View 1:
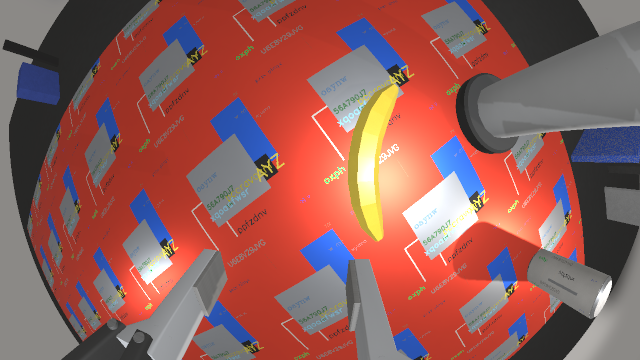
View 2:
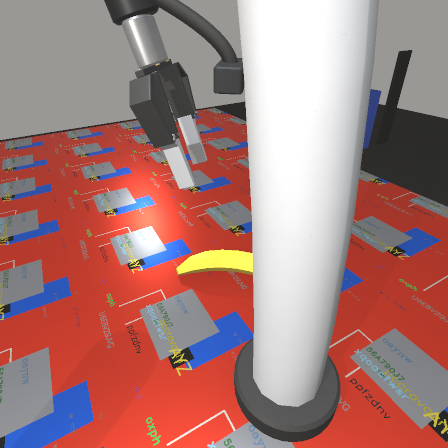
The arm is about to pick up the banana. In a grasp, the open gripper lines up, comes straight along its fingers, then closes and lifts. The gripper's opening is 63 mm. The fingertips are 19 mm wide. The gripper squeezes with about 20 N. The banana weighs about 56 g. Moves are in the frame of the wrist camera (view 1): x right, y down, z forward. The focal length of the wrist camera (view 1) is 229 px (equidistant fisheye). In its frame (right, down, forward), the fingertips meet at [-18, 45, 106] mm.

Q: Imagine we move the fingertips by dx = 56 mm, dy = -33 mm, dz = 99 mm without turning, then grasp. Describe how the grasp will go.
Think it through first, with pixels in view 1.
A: Open fingertips: [326, 193] and [394, 194]
Their height above the table: 9 mm
Way in: clear.
The fingers overlap it by 17 mm from their tips.
Width at the pads: 29 mm
Once gripped, the pads press on it head-on.
Weight: about 56 g
Center of mass: [370, 158]
The pads can hold that.
Answer: It's held firmly, and lifts cleanly.
